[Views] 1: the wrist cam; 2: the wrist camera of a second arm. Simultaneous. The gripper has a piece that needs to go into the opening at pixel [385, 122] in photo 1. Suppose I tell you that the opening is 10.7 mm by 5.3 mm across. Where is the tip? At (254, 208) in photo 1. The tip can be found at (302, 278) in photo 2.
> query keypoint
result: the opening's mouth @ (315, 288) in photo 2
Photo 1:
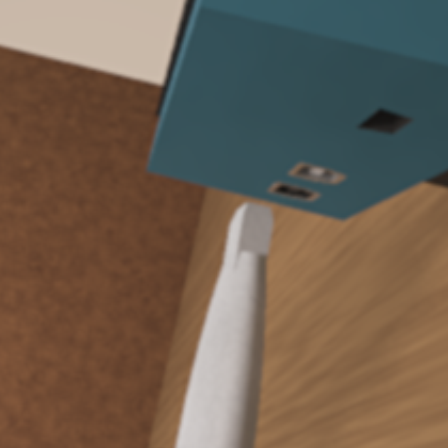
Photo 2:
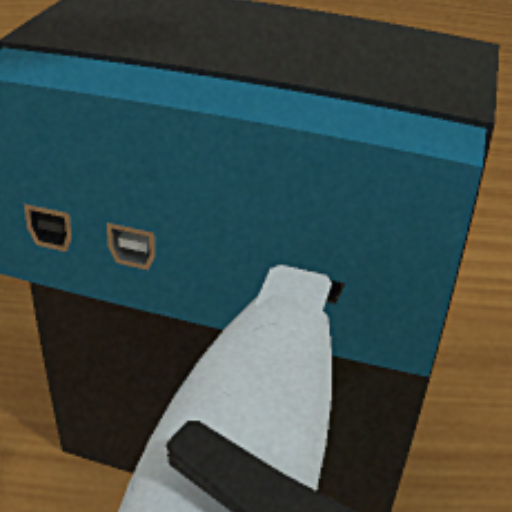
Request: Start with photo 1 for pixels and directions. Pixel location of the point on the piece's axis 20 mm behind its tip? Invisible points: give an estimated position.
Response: (232, 335)
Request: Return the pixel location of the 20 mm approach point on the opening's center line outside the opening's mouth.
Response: (358, 244)
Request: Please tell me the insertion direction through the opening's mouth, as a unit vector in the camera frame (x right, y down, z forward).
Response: [0.26, -0.96, 0.12]
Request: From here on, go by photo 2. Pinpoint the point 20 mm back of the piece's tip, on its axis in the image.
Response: (269, 367)
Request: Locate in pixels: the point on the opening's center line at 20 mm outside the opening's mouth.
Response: (289, 356)
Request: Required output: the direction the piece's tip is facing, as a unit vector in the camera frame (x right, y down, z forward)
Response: [0.26, -0.63, 0.73]
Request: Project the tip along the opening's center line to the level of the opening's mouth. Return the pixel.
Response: (327, 217)
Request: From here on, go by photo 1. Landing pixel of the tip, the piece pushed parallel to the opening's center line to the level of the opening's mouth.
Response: (281, 96)
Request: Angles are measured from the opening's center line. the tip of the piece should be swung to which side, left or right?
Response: right
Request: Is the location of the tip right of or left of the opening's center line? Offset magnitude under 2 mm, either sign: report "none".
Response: left
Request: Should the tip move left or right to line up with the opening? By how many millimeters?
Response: right, 16.4 mm
